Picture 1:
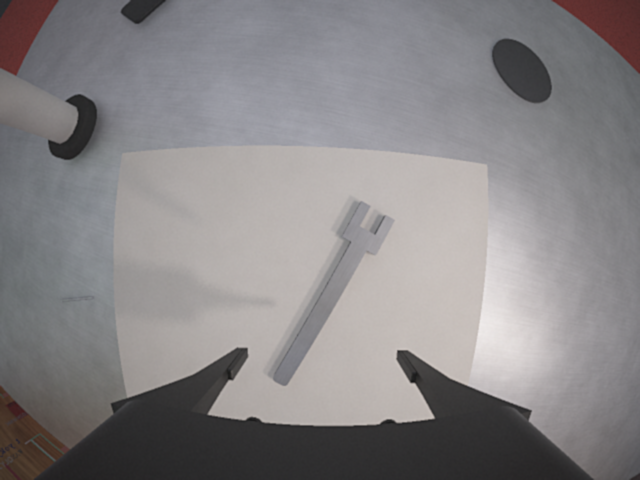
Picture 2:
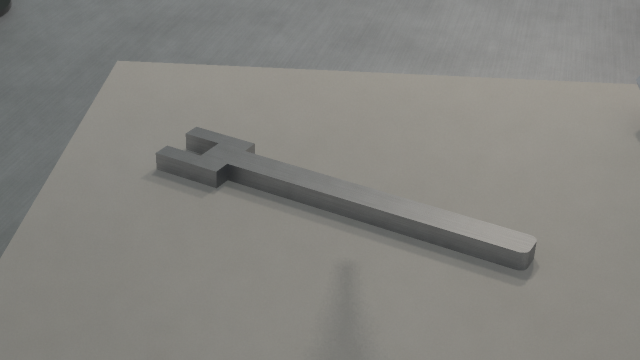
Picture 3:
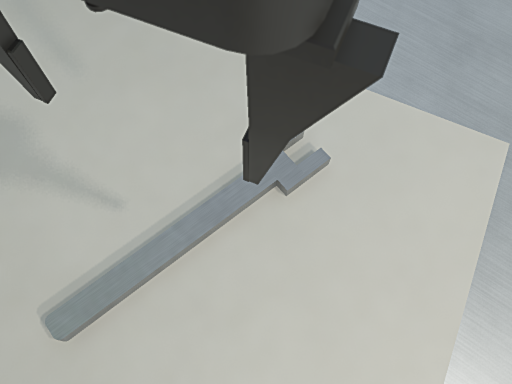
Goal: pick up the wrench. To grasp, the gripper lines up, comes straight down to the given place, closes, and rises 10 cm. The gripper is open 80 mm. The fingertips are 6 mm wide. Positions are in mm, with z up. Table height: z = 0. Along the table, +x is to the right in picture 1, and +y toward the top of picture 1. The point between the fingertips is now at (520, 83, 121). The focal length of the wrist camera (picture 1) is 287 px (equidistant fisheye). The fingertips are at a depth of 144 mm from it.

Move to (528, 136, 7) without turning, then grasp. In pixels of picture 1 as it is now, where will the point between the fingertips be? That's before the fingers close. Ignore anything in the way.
(332, 248)

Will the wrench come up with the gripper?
No.

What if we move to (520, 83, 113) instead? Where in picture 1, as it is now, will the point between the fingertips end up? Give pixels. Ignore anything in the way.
(322, 350)

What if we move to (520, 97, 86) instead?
(322, 314)

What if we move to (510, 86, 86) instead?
(307, 329)

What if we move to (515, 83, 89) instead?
(314, 336)

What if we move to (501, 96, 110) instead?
(287, 326)

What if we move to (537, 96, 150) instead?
(361, 353)

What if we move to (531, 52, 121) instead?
(341, 402)

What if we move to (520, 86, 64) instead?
(322, 321)
